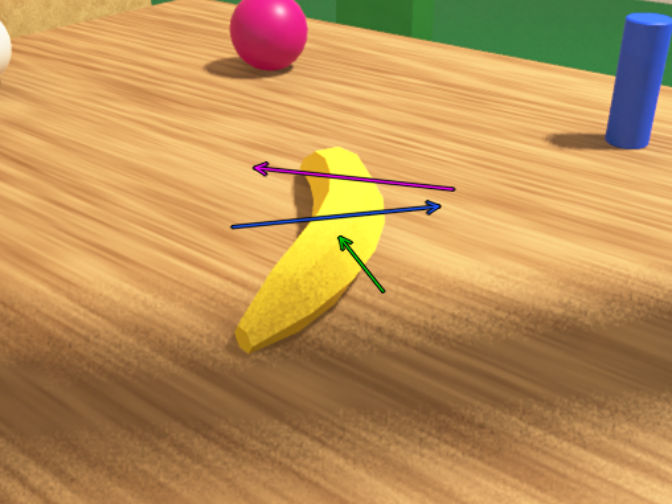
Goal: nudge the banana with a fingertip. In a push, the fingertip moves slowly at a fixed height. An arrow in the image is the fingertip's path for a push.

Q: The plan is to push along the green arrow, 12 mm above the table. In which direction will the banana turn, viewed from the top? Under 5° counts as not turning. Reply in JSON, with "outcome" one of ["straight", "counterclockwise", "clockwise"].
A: {"outcome": "clockwise"}
